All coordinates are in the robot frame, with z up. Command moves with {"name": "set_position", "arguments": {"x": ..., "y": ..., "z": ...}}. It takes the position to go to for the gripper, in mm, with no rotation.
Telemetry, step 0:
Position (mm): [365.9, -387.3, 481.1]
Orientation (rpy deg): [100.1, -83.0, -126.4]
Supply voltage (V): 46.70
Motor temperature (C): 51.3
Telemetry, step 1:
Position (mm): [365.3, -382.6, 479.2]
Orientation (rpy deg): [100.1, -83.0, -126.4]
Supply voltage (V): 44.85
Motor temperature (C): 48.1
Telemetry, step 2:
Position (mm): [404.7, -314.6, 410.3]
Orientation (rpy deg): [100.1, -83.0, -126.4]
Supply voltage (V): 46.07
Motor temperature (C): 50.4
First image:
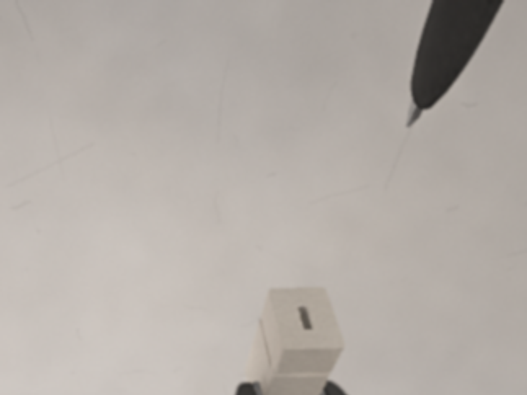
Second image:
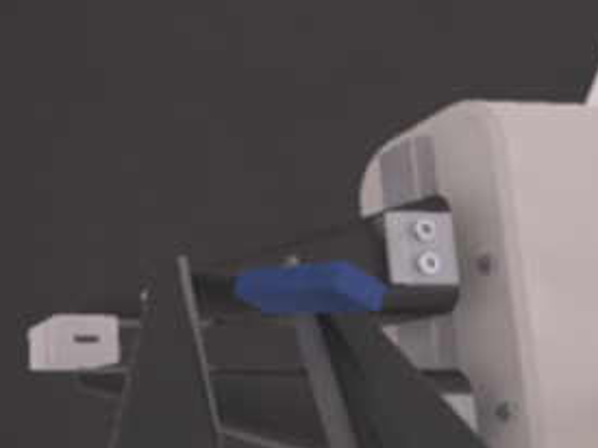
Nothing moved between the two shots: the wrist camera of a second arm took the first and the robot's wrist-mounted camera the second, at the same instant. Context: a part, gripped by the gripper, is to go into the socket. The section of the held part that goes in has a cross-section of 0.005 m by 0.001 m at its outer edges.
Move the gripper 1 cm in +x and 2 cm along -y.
{"name": "set_position", "arguments": {"x": 414.7, "y": -334.6, "z": 410.3}}
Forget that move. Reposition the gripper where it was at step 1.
{"name": "set_position", "arguments": {"x": 365.3, "y": -382.6, "z": 479.2}}
